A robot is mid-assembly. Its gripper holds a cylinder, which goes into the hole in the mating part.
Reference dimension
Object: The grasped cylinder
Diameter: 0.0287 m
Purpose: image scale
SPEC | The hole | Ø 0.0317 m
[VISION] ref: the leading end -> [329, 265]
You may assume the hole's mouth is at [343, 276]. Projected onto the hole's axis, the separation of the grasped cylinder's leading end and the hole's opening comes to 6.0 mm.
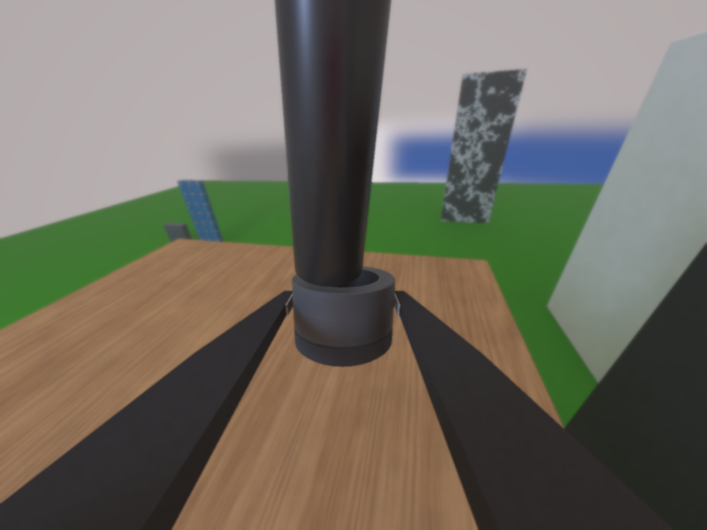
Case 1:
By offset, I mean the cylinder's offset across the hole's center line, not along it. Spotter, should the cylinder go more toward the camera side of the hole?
No
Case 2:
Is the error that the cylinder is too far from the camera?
No
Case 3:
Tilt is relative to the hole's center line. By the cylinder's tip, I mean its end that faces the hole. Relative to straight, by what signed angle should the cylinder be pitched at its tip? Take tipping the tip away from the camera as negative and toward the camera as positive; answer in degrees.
+20°
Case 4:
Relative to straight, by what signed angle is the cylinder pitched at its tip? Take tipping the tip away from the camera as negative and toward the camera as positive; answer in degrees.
-20°
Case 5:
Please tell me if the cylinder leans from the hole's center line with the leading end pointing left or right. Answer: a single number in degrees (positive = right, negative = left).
-2
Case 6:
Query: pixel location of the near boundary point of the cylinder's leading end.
[327, 286]
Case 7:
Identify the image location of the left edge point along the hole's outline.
[308, 276]
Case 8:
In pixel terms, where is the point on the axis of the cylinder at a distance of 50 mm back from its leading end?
[331, 133]
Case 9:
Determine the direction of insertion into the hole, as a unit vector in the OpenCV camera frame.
[-0.01, 0.97, 0.23]
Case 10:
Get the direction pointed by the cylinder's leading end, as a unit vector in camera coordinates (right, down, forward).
[-0.07, 0.83, 0.55]
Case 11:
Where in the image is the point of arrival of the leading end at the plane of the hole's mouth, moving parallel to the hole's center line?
[329, 279]
